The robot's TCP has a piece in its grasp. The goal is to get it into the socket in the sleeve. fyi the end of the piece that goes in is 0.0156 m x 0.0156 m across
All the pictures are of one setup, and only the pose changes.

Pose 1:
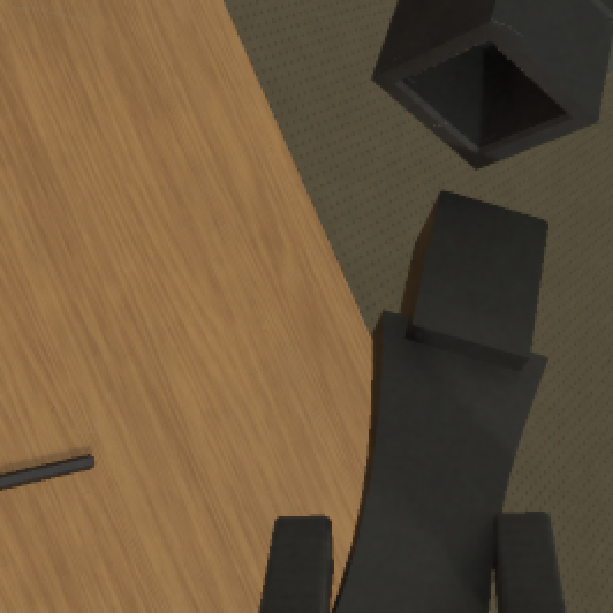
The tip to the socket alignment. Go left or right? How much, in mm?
left, 4 mm
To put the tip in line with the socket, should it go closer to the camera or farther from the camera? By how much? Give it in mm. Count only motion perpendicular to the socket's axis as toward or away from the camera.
closer, 15 mm
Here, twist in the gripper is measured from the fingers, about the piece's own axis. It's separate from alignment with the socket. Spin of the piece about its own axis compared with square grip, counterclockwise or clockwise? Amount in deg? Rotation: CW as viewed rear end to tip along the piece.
clockwise, 14 degrees
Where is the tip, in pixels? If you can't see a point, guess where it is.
(479, 230)
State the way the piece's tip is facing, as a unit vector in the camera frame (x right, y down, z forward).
[0.19, -0.75, 0.63]

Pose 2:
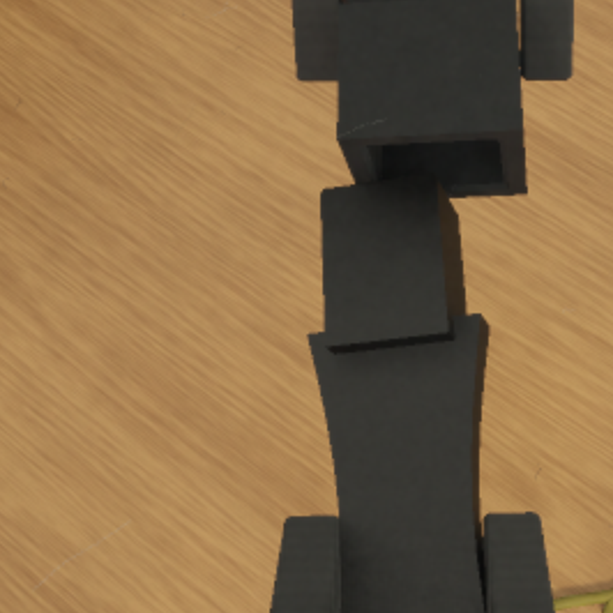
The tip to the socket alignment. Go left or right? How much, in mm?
right, 6 mm
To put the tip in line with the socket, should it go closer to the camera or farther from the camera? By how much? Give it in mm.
closer, 10 mm
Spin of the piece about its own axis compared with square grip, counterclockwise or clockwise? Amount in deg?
counterclockwise, 11 degrees
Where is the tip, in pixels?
(391, 199)
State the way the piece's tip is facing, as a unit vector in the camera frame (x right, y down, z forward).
[-0.06, -0.88, 0.47]

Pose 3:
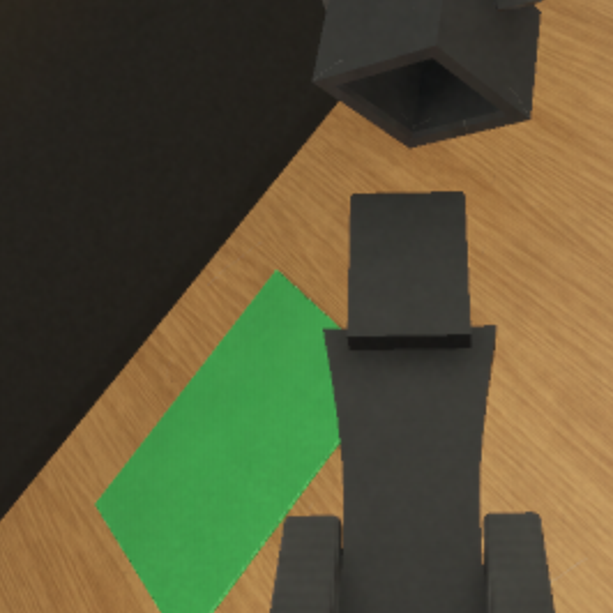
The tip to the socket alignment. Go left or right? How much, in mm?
left, 1 mm
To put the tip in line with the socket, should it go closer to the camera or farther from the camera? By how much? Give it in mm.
closer, 5 mm
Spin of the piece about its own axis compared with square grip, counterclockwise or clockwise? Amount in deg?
0 degrees
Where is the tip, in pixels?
(408, 219)
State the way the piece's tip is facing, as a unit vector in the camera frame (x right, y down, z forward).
[-0.01, -0.79, 0.61]

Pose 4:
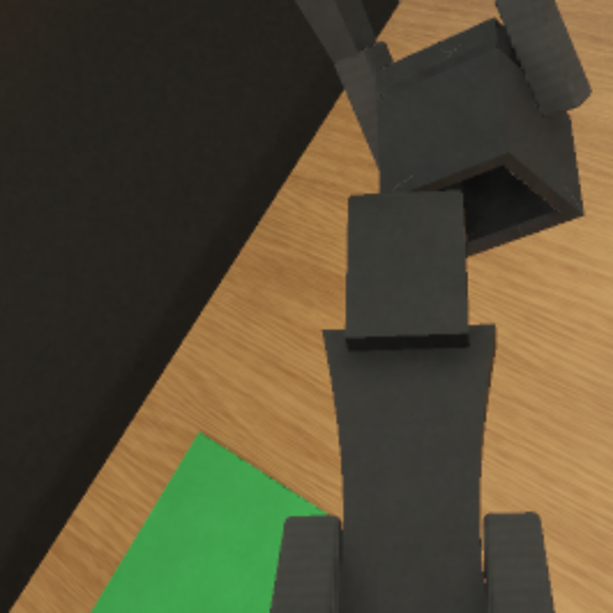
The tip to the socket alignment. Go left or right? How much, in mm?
right, 11 mm
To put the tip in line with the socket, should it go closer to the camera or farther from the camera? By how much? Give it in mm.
farther, 12 mm
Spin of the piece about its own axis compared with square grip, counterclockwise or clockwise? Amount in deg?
counterclockwise, 2 degrees
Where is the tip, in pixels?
(409, 219)
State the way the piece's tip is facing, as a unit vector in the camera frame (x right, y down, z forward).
[-0.01, -0.79, 0.61]

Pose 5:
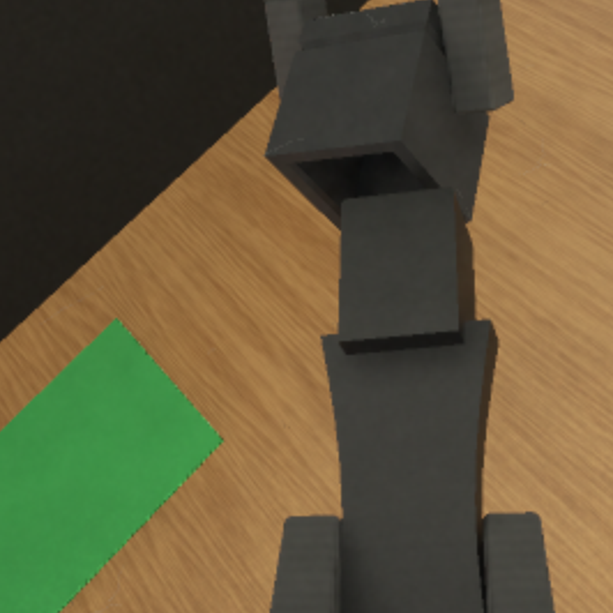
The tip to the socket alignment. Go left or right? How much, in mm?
left, 7 mm
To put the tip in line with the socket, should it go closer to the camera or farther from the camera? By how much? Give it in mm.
farther, 3 mm
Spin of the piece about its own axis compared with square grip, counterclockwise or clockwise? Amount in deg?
counterclockwise, 11 degrees
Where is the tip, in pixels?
(408, 219)
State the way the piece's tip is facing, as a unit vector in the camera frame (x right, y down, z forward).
[-0.01, -0.79, 0.61]

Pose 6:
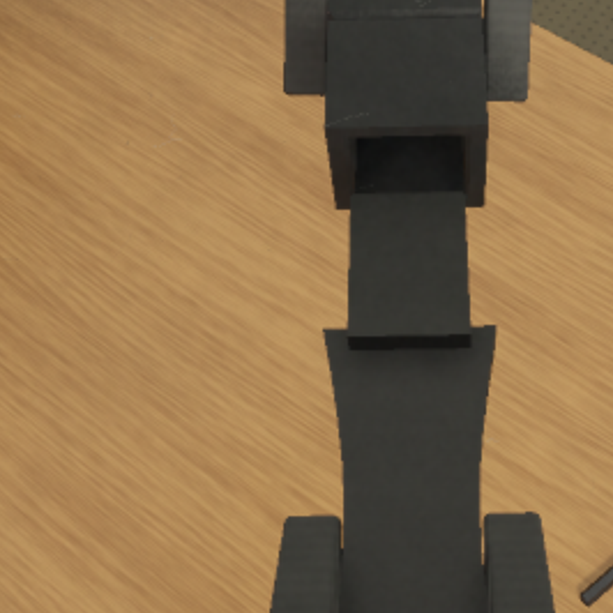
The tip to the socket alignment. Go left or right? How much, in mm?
0 mm
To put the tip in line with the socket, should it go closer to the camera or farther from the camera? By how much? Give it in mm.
0 mm
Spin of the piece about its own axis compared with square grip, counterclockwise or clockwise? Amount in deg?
0 degrees
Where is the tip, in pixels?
(408, 219)
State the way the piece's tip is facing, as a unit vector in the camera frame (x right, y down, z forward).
[-0.01, -0.79, 0.61]

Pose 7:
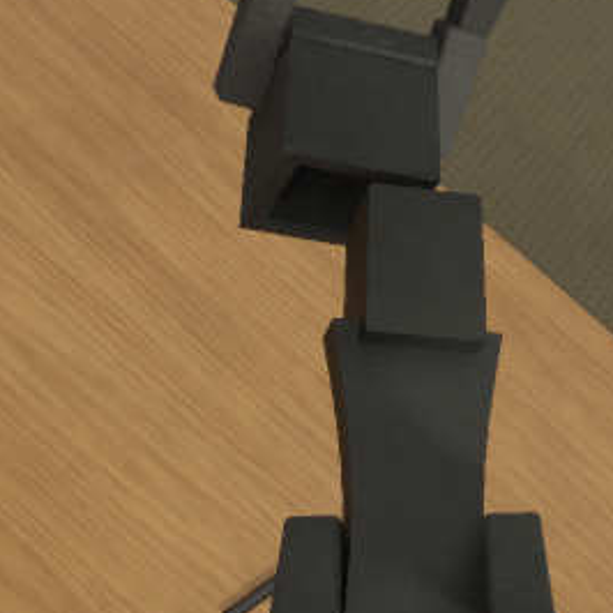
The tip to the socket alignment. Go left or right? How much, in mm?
left, 11 mm
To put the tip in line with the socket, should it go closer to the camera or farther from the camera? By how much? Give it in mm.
farther, 3 mm
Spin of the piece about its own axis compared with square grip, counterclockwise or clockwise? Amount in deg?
clockwise, 15 degrees
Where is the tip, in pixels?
(412, 213)
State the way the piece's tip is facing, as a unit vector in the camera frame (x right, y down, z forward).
[0.00, -0.82, 0.57]

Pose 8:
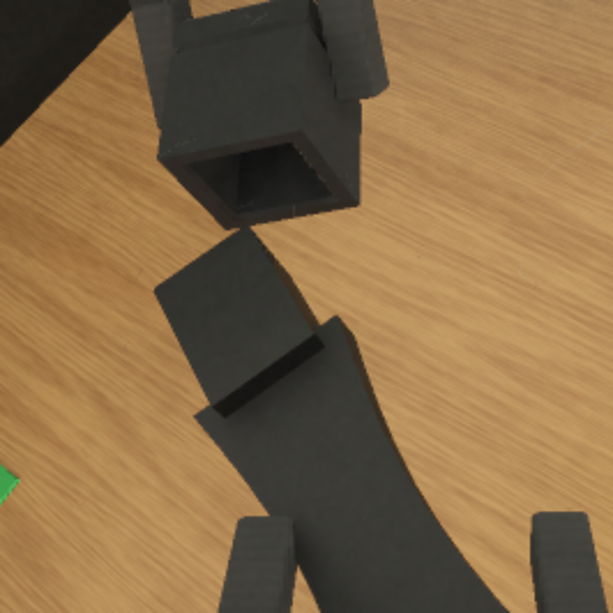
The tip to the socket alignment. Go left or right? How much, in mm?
right, 5 mm
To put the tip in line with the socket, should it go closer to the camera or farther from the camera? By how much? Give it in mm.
closer, 2 mm
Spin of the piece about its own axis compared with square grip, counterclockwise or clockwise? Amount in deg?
counterclockwise, 18 degrees
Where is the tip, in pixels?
(222, 278)
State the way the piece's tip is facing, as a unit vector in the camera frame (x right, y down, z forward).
[-0.49, -0.59, 0.64]
